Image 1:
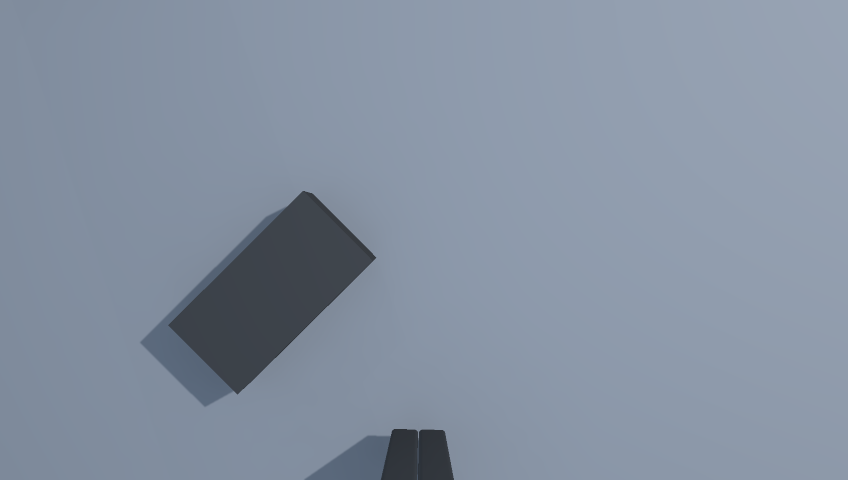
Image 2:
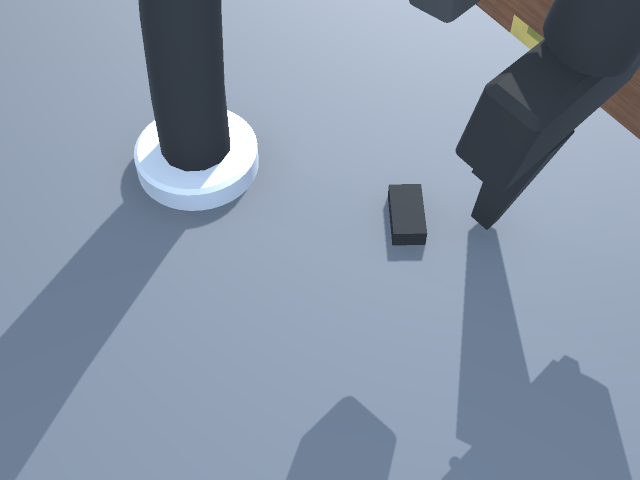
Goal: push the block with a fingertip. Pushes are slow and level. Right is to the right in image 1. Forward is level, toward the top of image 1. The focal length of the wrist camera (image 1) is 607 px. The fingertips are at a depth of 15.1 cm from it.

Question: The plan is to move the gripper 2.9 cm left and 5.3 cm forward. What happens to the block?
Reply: It slides, and turns counterclockwise by about 45° (seen from above).
